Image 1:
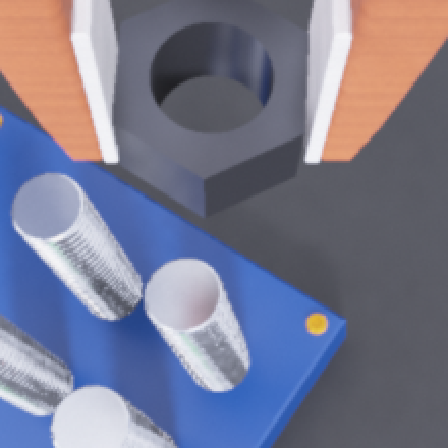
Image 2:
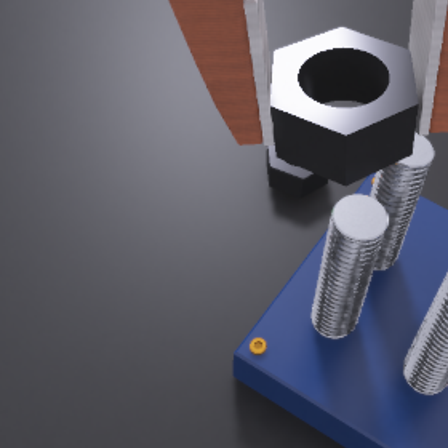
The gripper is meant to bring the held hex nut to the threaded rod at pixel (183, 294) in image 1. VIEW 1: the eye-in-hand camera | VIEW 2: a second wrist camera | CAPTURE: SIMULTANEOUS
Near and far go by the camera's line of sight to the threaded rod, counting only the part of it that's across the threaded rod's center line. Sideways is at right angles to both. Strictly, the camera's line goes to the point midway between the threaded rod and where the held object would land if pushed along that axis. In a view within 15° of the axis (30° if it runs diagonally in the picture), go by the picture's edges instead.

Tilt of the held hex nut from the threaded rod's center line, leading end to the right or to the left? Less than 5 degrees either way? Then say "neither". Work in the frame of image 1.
Left
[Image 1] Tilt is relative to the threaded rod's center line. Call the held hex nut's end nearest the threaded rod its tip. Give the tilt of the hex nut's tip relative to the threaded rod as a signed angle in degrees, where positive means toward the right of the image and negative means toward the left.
-7°
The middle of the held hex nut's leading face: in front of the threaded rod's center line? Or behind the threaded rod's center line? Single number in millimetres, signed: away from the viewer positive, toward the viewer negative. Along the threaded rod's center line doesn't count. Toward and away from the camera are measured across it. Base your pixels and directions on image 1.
6.8
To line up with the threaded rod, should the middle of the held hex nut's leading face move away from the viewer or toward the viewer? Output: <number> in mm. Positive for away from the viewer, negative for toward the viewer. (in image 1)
-6.8
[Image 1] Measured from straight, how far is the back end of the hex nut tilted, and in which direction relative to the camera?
3°, toward the camera
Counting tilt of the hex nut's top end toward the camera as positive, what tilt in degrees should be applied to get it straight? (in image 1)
-3°
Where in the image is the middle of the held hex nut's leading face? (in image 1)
[211, 126]
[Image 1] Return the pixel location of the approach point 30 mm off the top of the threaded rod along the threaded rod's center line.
[152, 238]
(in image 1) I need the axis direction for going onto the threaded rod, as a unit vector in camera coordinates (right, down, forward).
[0.13, 0.25, 0.96]
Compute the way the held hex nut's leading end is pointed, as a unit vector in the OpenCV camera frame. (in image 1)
[0.00, 0.24, 0.97]
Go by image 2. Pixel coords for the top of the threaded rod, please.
[360, 215]
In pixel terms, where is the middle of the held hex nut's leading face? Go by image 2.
[343, 129]
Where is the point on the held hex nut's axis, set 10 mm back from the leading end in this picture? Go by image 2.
[343, 91]
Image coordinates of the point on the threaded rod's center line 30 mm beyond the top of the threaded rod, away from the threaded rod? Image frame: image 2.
[380, 138]
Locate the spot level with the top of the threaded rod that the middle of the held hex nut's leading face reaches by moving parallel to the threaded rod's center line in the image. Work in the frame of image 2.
[320, 253]
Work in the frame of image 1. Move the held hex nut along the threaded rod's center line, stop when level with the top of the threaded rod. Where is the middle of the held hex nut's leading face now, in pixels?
[241, 236]
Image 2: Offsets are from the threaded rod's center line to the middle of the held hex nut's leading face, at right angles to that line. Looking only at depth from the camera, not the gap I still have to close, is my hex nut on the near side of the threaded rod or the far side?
It's on the near side.
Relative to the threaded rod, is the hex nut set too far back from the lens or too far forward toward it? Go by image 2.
Too far forward toward the lens, 14.3 mm.
